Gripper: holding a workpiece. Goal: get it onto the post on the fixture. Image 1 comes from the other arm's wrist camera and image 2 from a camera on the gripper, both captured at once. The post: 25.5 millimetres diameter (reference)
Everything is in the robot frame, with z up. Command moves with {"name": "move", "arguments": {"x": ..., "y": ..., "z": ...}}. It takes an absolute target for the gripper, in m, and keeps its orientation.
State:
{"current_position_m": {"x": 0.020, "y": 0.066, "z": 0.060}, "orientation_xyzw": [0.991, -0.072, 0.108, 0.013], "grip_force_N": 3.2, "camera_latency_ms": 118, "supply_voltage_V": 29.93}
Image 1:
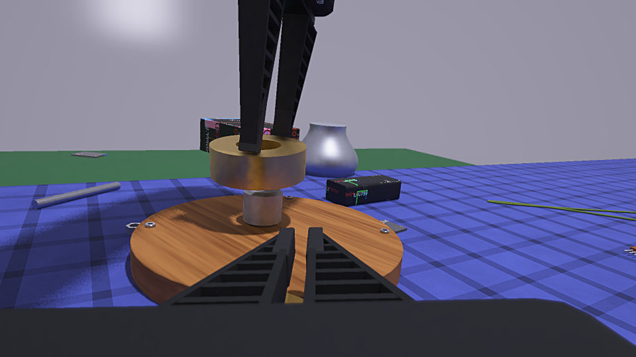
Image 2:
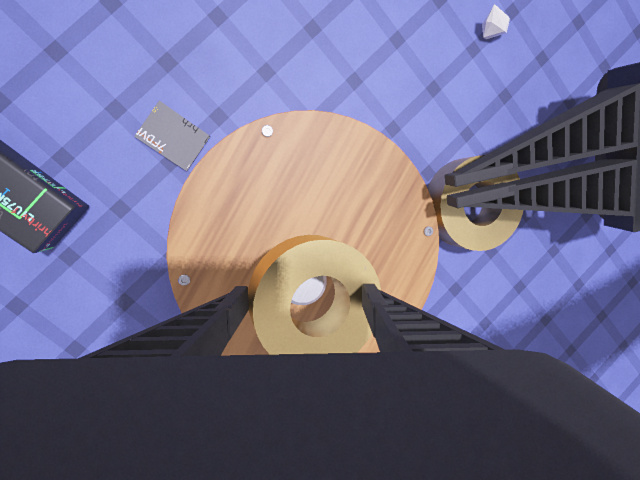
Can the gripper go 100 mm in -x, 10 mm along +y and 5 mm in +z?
{"name": "move", "arguments": {"x": -0.080, "y": 0.076, "z": 0.065}}
